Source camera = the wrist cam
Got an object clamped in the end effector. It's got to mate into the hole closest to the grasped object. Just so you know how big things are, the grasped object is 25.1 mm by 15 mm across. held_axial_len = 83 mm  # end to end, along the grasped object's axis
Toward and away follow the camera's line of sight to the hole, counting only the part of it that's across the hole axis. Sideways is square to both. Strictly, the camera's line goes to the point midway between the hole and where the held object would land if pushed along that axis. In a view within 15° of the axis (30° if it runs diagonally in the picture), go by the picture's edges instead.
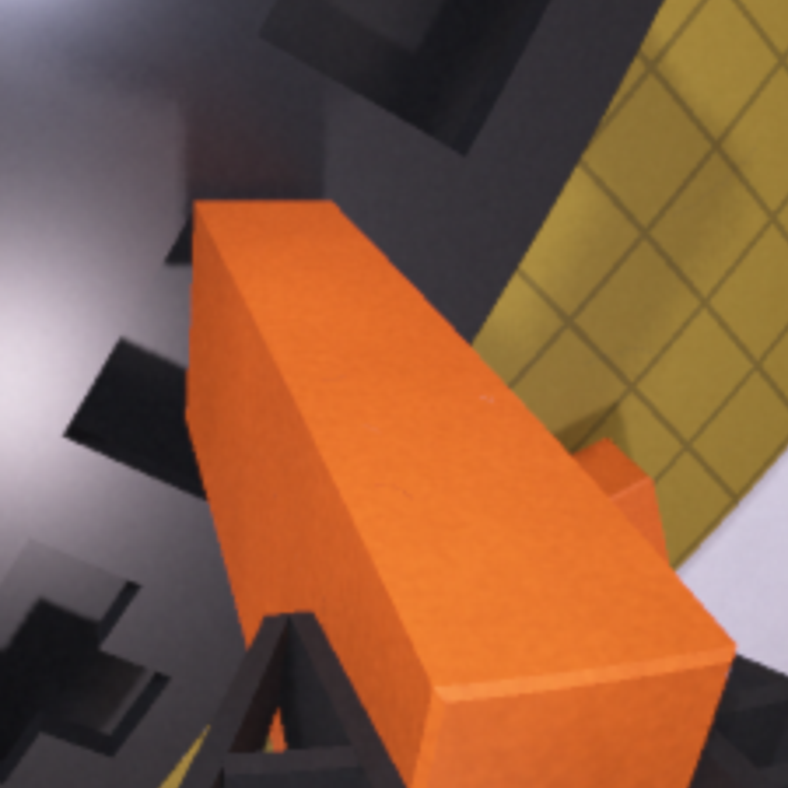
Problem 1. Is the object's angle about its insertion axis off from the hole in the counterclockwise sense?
Yes.
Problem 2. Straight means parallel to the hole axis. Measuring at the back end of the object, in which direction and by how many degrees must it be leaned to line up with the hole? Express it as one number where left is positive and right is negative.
-2°
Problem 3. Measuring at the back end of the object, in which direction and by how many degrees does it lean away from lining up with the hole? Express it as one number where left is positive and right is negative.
+2°
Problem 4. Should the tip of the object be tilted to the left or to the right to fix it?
The tip should be tilted to the left.
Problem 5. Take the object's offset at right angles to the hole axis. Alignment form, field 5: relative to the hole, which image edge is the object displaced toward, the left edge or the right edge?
Right edge
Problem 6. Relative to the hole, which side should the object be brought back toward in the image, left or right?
Left
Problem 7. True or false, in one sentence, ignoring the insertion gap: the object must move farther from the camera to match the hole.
True, it must move farther from the camera.
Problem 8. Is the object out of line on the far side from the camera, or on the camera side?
On the camera side, 4.2 mm.
